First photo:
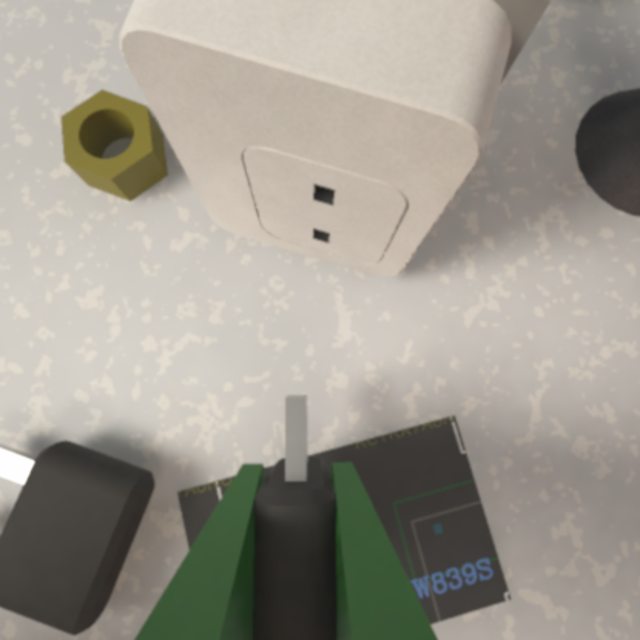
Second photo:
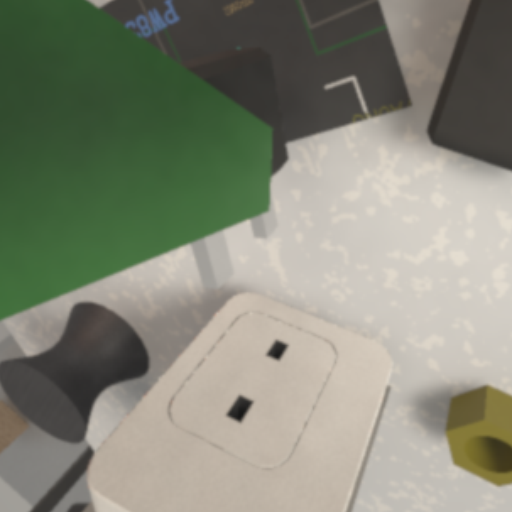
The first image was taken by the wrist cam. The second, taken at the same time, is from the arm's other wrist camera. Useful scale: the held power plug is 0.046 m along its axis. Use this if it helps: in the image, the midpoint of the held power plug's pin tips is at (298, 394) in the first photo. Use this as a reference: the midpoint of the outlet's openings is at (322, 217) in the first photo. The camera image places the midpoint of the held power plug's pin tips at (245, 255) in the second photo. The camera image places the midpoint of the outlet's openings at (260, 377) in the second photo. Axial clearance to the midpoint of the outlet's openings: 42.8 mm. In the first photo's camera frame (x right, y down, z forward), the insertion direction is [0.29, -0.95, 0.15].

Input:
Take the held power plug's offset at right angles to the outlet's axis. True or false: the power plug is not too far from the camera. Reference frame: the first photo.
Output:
True

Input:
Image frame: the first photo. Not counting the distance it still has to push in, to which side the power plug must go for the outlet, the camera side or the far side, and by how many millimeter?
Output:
To the far side, 1 mm.

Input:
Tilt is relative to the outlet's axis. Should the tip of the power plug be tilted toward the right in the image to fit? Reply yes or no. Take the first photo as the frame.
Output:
yes

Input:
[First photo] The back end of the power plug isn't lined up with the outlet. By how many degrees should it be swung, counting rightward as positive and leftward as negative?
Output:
-17°

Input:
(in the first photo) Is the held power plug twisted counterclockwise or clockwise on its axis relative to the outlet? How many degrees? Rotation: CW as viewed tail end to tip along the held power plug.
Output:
0°

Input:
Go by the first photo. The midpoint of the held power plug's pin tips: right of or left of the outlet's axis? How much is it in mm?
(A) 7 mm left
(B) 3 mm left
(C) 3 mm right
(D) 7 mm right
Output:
D

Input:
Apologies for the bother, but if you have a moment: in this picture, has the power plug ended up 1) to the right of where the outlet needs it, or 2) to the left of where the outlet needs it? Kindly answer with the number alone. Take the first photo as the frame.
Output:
1
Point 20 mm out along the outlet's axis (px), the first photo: (298, 293)
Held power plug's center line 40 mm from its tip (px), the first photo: (297, 582)
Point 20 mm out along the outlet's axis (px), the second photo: (264, 329)
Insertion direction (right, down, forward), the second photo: [-0.15, 0.85, 0.51]
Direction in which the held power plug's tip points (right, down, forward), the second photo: [0.12, 0.90, 0.41]
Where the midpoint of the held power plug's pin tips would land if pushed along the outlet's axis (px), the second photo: (238, 368)
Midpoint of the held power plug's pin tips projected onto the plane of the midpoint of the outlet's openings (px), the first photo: (350, 225)
